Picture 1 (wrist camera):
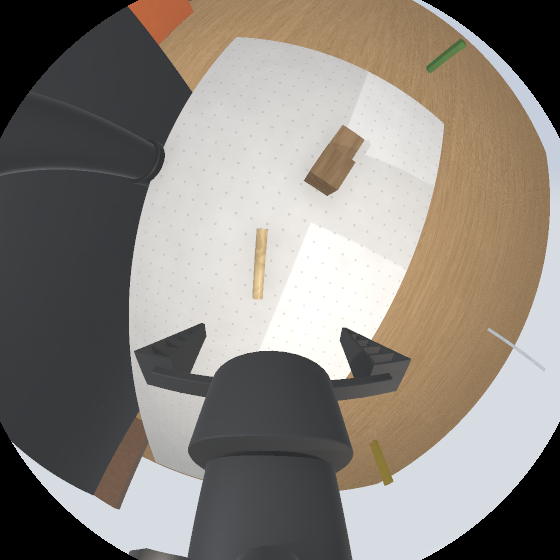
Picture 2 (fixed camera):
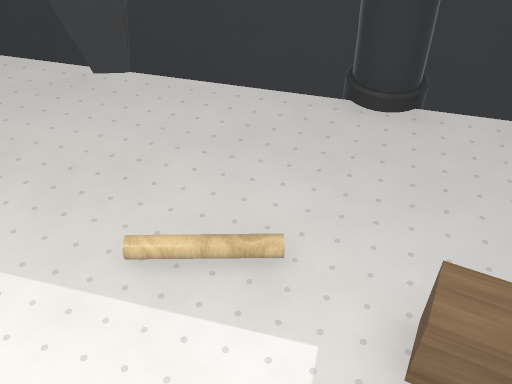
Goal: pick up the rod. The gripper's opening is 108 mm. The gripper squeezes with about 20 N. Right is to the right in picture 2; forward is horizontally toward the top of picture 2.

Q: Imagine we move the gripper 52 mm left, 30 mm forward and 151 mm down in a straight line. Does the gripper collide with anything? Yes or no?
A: No
